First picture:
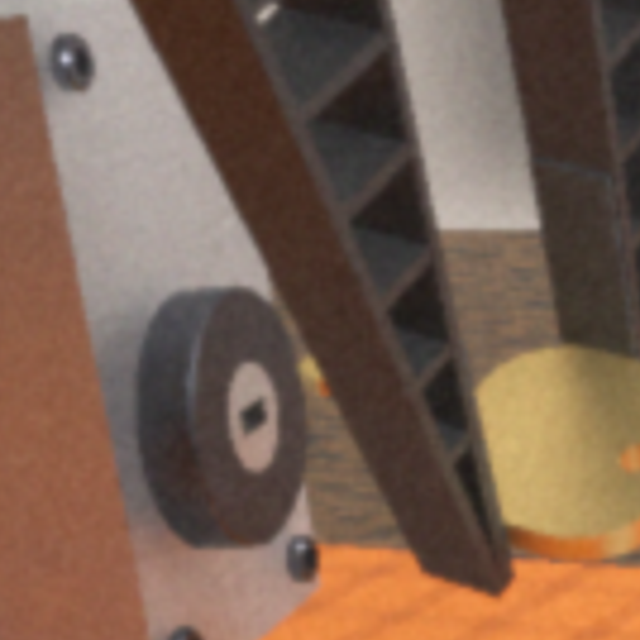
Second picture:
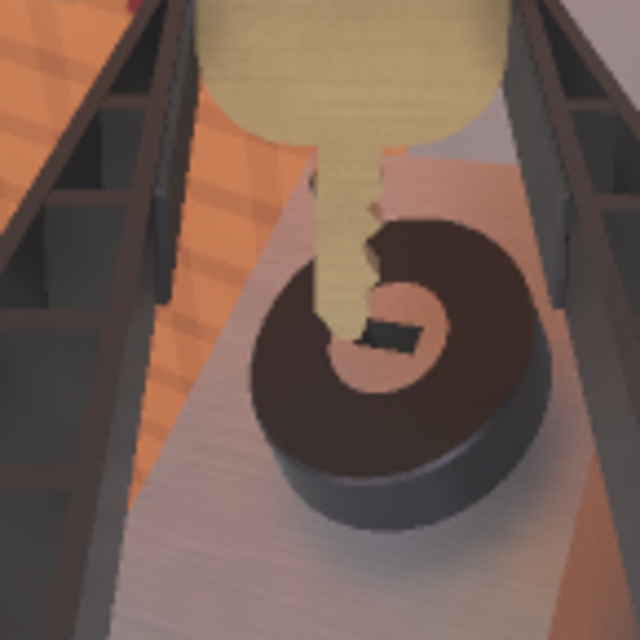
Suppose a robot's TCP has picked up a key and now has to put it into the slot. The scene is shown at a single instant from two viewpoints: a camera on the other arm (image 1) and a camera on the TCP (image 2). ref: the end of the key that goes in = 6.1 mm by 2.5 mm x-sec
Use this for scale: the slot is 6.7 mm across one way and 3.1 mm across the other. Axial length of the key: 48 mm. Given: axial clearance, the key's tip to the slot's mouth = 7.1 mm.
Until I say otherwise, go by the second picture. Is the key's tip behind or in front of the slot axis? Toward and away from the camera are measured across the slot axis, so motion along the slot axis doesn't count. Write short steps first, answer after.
The second picture: tip at [349, 329], slot at [388, 336]
The first picture: tip at [304, 370], slot at [253, 416]
Let g be the gap along the axis, d the offset away from the second picture's camera, and s the offset to the right in the second picture
s ≈ -3.2 mm
In the second picture it looks 2.0 mm out along the axis: 0.68 g + 0.73 d + 0.01 s = 2.0
In the first picture it looks 5.8 mm out along the axis: 0.9 g + 0.35 d - 0.24 s = 5.8
Solving: g = 7.1 mm, d = -3.8 mm
Final answer: In front
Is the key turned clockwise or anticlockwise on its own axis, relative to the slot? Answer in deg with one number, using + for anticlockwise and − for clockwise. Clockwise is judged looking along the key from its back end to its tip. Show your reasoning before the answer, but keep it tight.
Across its tip, its midline runs from [339, 329] to [358, 330]
Matched to the slot, that would run from [340, 326] to [358, 333]
So it's rolled about 26° anticlockwise
Final answer: 26
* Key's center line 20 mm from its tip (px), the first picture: [458, 415]
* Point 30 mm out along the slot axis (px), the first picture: [509, 403]
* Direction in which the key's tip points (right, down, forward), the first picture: [-0.91, -0.27, 0.33]
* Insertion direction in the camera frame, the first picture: [-0.98, 0.04, 0.18]
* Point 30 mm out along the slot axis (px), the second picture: [288, 102]
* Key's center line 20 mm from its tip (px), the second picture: [350, 142]
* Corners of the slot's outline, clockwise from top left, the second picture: [363, 317], [424, 327], [413, 355], [352, 344]
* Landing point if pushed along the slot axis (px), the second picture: [372, 383]
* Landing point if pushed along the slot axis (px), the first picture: [244, 373]
